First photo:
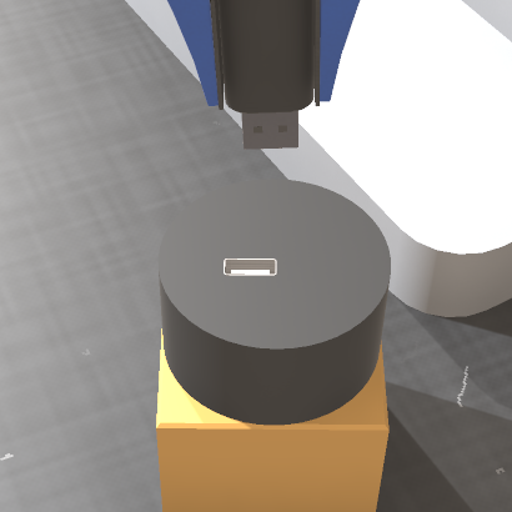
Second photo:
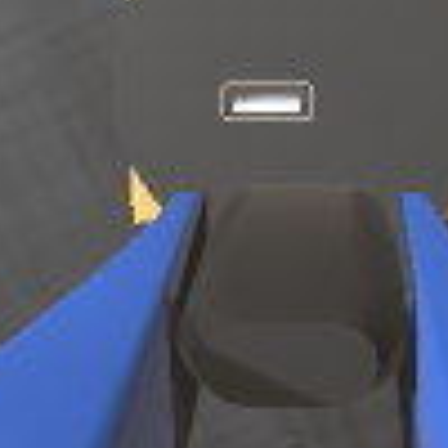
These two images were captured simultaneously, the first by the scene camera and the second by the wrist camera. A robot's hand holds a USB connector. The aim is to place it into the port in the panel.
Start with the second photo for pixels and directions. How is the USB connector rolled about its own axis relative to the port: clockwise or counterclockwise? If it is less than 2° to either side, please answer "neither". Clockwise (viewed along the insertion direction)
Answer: neither

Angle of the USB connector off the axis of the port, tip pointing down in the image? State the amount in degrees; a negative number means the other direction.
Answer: +1

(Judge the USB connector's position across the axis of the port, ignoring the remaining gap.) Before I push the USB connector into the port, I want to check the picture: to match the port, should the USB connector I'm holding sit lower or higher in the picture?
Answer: higher

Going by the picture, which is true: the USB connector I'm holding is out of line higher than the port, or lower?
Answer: lower
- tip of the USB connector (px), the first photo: (271, 142)
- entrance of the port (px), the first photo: (250, 266)
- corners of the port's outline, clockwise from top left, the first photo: (225, 259), (275, 259), (275, 274), (224, 274)
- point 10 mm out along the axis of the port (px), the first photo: (250, 238)
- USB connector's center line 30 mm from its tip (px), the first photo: (266, 28)
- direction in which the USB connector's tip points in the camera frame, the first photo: [0.06, 0.65, 0.76]
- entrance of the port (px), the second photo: (267, 101)
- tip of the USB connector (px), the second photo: (303, 205)
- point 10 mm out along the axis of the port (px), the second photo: (267, 113)
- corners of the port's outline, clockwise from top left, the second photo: (224, 85), (309, 84), (309, 118), (225, 119)
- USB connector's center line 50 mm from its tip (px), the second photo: (290, 351)
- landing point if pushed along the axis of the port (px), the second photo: (294, 131)
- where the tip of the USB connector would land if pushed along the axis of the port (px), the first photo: (266, 280)

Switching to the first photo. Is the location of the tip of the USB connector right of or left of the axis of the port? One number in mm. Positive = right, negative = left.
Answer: +4.1

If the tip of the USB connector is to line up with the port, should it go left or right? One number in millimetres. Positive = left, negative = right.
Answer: +4.1

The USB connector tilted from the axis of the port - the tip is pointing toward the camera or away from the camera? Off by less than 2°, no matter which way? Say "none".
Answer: none
